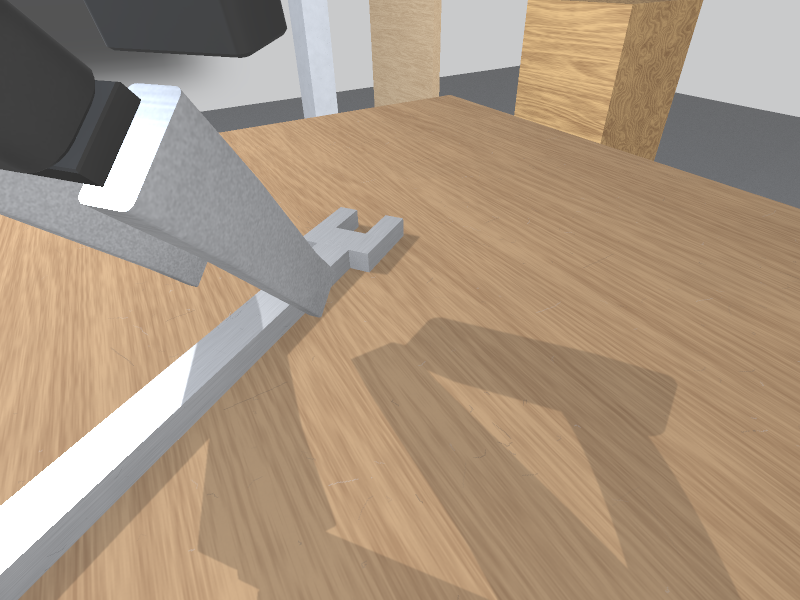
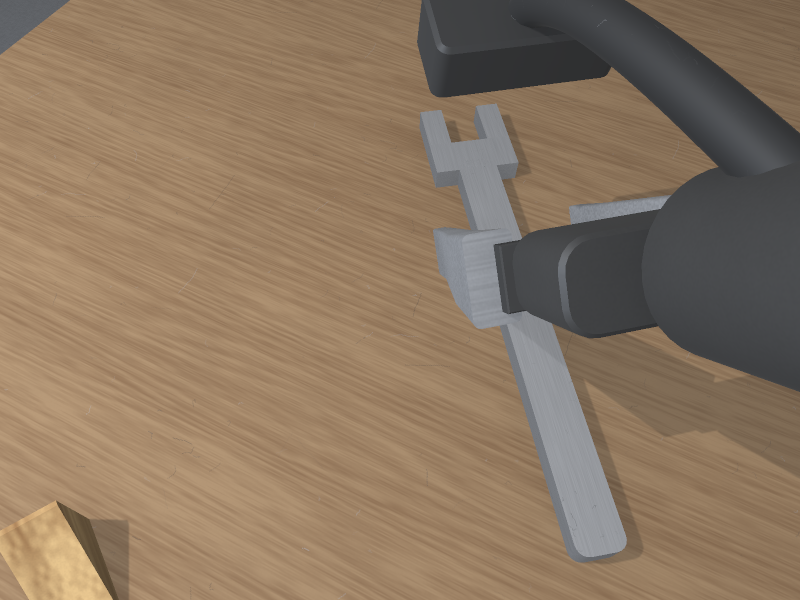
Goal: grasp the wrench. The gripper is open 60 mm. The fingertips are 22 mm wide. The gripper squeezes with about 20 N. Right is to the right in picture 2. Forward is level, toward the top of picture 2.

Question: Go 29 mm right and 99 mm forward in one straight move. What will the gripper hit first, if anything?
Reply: Nothing
